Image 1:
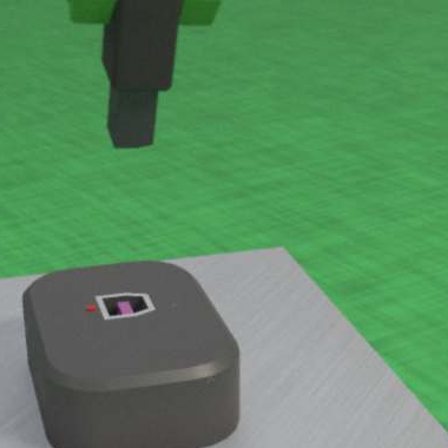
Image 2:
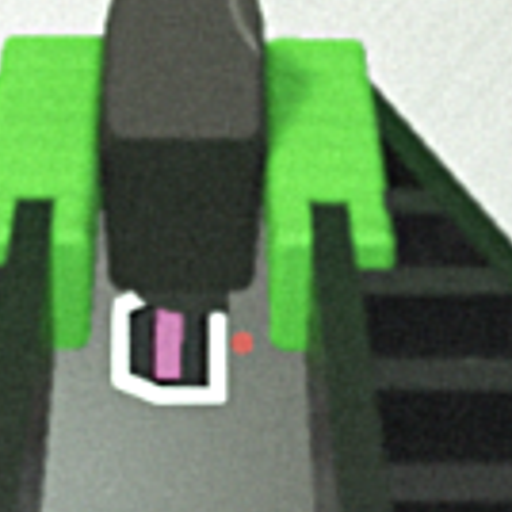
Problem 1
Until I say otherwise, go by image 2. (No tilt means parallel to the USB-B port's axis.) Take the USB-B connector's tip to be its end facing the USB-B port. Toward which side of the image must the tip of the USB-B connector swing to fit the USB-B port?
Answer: Left
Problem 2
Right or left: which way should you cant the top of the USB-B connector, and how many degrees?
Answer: Right, 4.6 degrees
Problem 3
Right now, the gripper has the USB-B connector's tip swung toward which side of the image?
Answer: Right
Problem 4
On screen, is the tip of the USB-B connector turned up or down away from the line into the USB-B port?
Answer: down
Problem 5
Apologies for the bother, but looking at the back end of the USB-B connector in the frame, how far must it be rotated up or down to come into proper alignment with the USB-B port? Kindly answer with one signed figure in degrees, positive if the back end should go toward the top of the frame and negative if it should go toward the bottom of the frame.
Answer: -12.3°
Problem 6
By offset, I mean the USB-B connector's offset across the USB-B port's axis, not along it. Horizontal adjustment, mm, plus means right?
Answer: 1.8 mm
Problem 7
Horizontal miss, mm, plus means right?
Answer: -1.8 mm
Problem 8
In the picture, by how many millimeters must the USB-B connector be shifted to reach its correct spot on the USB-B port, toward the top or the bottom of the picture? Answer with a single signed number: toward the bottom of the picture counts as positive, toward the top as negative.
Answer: +3.0 mm
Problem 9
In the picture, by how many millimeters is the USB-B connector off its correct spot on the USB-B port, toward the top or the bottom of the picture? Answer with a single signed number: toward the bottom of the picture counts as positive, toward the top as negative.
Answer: -3.0 mm
